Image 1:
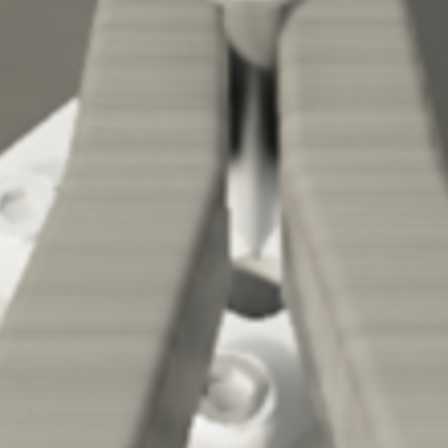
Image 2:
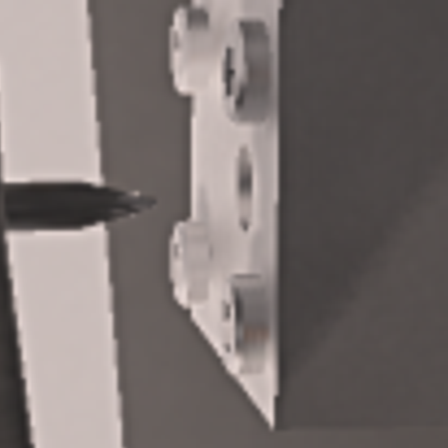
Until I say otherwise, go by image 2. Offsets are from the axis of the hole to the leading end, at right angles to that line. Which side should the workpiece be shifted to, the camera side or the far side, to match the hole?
The far side, 1 mm.

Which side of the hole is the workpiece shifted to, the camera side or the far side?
The camera side, 1 mm.

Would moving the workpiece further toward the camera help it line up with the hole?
No

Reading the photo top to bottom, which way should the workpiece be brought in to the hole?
Toward the top
